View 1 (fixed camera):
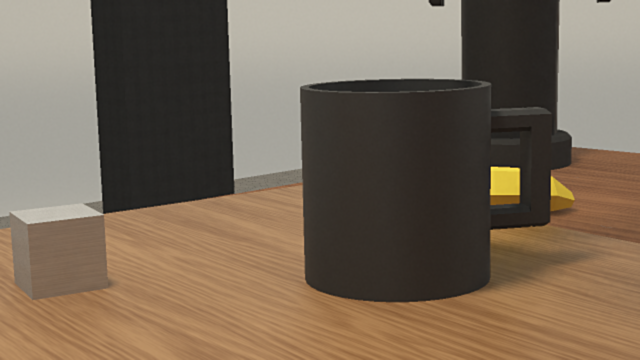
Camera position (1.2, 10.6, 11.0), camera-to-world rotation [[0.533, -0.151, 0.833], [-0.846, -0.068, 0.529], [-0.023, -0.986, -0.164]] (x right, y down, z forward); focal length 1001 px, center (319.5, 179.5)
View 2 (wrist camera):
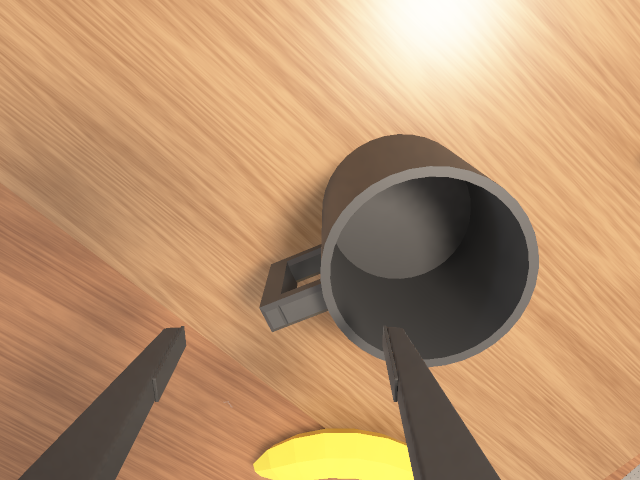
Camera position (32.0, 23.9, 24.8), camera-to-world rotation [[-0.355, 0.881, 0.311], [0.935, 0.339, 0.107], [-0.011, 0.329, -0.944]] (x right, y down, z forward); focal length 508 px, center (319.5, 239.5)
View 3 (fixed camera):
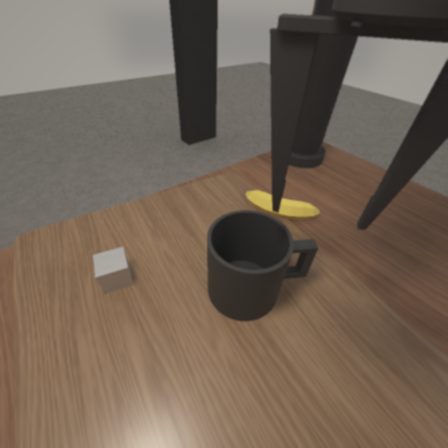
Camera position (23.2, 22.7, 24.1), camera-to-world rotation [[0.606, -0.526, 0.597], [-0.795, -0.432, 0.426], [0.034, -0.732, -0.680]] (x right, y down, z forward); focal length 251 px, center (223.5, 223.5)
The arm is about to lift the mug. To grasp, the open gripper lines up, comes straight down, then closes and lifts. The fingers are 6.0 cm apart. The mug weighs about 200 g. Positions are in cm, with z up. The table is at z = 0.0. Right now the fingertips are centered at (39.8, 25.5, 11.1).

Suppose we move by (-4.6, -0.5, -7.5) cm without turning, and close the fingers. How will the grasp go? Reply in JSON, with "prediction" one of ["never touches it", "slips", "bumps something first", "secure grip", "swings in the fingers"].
{"prediction": "bumps something first"}

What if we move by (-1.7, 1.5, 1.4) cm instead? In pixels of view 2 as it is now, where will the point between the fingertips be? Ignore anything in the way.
(352, 329)

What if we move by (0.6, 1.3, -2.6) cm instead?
(318, 323)

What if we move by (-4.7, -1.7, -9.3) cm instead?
(297, 131)
